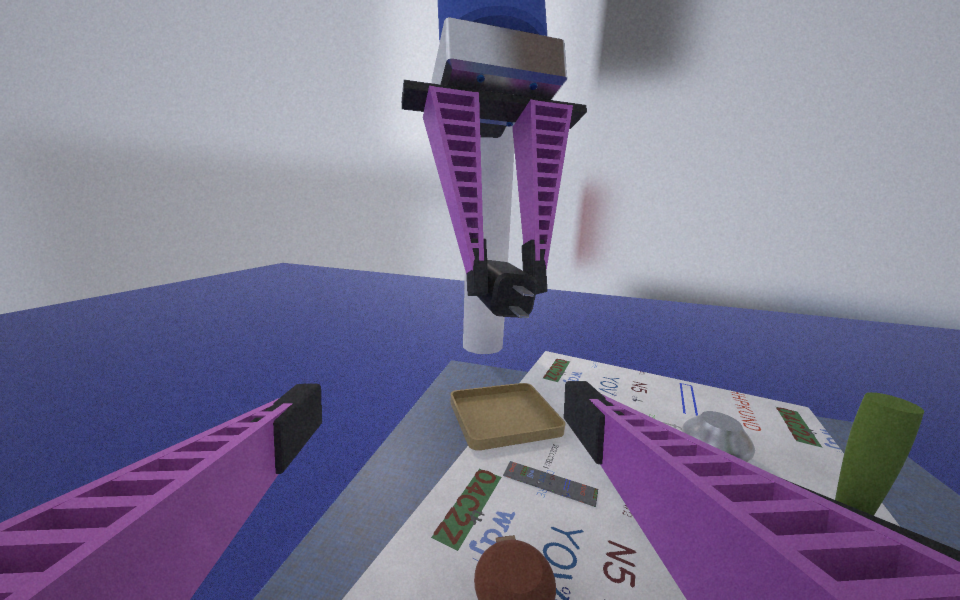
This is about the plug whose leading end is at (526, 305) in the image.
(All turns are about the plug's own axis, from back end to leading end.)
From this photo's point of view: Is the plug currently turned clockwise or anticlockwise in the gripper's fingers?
Clockwise
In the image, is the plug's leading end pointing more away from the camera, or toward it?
Toward
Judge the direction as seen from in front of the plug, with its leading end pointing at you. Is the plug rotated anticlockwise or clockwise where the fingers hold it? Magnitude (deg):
6 degrees clockwise
